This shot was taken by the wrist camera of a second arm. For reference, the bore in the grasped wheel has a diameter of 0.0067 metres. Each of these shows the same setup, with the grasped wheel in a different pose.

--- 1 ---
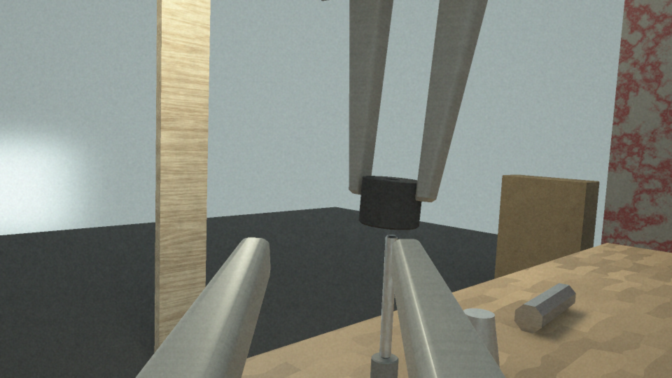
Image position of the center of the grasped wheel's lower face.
(388, 224)

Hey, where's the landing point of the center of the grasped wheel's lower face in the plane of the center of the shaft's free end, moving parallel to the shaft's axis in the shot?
(388, 235)

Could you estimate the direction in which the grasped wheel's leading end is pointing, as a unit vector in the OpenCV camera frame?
[-0.08, 0.99, 0.12]

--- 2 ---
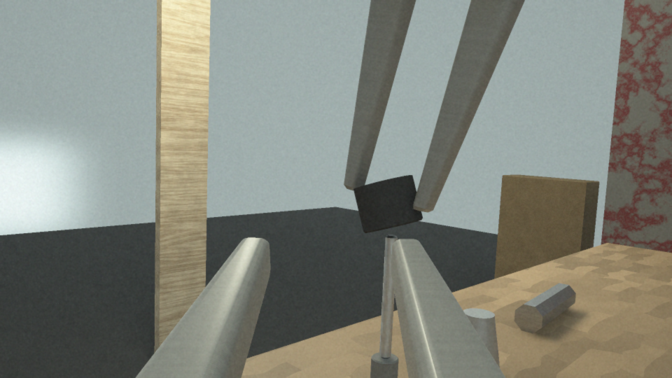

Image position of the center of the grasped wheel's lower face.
(393, 226)

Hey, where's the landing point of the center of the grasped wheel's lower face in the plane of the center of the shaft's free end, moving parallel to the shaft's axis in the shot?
(392, 236)

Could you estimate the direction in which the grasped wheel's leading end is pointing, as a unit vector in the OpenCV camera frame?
[0.23, 0.97, -0.05]
